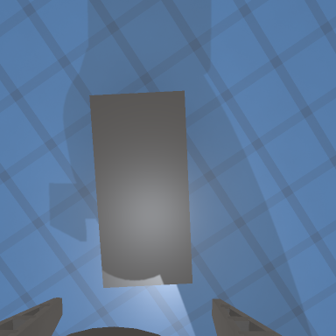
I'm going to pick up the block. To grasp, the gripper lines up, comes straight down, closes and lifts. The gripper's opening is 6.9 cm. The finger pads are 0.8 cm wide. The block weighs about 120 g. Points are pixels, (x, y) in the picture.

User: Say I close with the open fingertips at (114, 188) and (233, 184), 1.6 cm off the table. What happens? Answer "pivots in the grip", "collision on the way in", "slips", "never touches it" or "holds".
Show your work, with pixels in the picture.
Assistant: Way in: a finger hits the block at (103, 197).
Answer: collision on the way in
